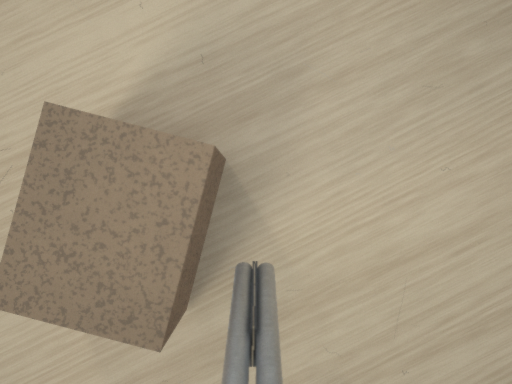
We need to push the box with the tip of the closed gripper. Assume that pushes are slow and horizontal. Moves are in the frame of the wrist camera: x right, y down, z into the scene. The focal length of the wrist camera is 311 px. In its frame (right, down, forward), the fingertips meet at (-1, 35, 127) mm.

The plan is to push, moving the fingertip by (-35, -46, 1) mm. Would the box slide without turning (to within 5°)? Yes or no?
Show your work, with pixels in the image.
The push goes from (254, 277) to (169, 165).
In the image, it goes mostly up.
The center of mass is at (126, 221). Projected to the push's height, it's at (108, 224).
The push's line passes right of the center of mass.
Pushing up, right of the center of mass, turns it counterclockwise.
Answer: No

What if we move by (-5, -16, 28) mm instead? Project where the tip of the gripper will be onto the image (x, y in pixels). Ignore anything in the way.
(244, 229)

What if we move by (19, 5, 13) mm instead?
(296, 279)
